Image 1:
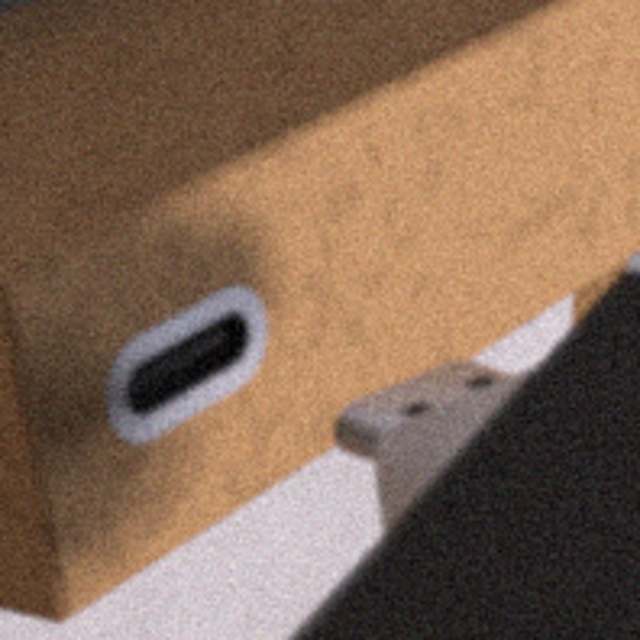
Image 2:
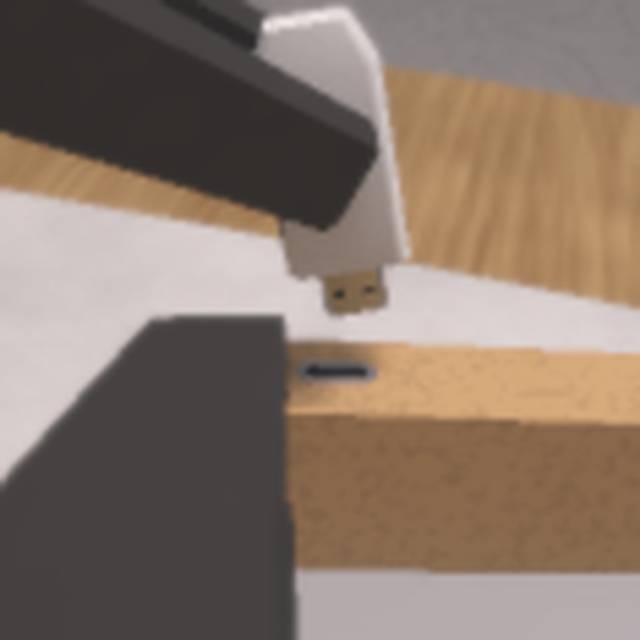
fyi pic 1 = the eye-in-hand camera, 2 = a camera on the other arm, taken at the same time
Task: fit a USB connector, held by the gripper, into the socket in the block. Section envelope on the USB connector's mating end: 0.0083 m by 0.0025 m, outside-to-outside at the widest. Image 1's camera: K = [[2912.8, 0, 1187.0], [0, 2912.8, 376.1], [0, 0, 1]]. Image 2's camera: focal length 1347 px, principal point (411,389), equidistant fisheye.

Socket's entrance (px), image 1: (189,362)
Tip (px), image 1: (403,404)
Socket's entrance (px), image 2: (336,372)
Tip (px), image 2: (357,309)
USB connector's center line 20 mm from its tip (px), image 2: (331,167)
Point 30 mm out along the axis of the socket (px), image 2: (355,165)
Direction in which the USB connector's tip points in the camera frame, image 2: [0.14, 0.81, 0.57]
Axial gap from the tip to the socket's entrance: 10.5 mm
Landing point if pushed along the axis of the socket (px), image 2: (350,377)
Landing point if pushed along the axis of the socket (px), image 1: (219,368)

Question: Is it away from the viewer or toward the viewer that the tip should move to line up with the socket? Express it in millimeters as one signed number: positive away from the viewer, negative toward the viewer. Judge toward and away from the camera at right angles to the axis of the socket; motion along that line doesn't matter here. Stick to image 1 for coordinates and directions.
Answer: -2.2

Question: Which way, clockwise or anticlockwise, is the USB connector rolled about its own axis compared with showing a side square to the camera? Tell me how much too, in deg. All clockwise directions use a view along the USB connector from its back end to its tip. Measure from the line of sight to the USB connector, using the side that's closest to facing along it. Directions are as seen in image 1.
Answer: Anticlockwise, 35 degrees

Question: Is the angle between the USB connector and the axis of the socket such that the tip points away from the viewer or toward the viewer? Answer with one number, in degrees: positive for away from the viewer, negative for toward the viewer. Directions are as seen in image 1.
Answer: 13

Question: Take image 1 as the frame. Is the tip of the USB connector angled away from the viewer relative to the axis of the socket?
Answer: Yes

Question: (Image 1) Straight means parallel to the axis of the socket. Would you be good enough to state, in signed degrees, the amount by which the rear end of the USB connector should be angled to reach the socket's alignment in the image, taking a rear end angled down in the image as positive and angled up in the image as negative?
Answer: -6°
